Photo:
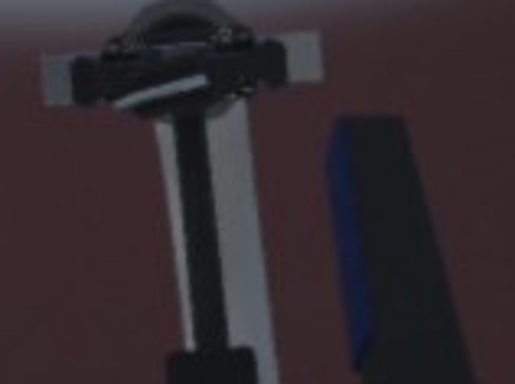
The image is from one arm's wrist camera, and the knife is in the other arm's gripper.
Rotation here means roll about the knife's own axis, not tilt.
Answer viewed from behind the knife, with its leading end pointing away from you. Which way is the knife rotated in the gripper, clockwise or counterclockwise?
clockwise
